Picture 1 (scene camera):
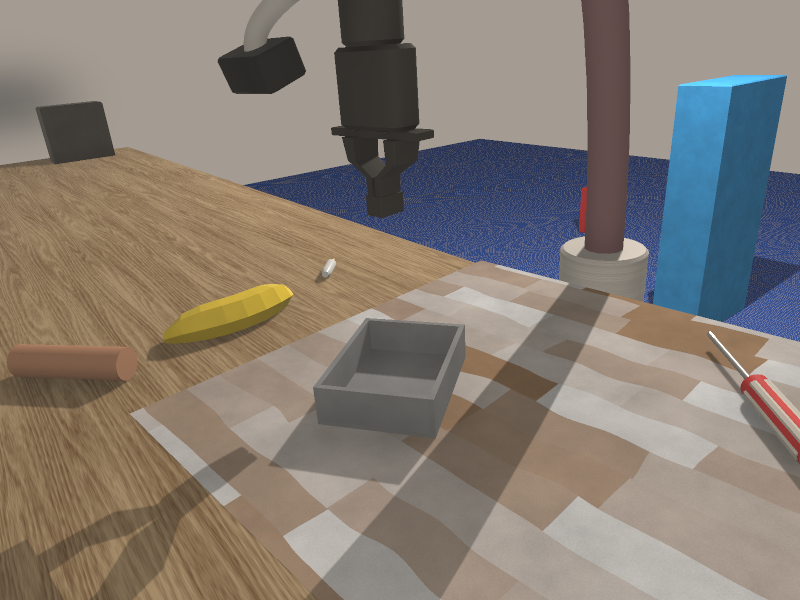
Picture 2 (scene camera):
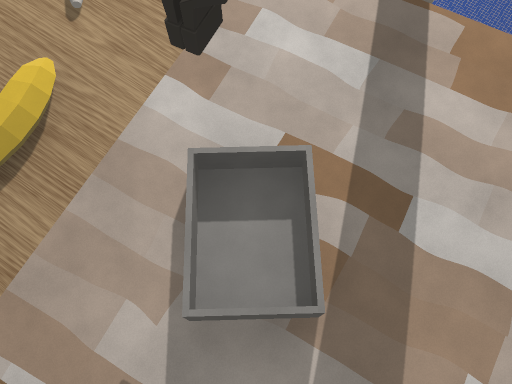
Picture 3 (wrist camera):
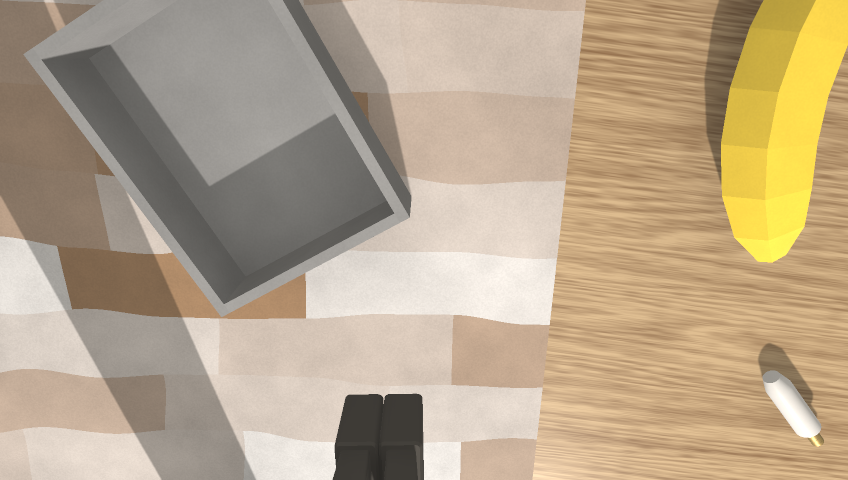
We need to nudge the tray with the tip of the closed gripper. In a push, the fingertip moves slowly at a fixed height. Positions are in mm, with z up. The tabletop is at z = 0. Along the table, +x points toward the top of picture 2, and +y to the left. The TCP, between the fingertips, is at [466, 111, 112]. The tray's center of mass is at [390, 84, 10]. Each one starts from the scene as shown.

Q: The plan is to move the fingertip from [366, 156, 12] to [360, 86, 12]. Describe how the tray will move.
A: It slides, and turns counterclockwise by about 35° (seen from above).

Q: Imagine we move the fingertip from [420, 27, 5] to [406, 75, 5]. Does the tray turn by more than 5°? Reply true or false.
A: true

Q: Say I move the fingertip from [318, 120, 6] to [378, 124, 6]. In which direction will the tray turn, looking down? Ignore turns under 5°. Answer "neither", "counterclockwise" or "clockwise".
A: clockwise

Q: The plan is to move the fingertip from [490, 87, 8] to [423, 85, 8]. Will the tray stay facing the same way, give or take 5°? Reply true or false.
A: true

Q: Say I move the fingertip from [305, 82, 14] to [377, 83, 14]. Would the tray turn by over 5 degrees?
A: No

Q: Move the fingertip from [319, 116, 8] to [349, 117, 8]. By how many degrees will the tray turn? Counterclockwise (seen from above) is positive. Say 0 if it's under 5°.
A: -14
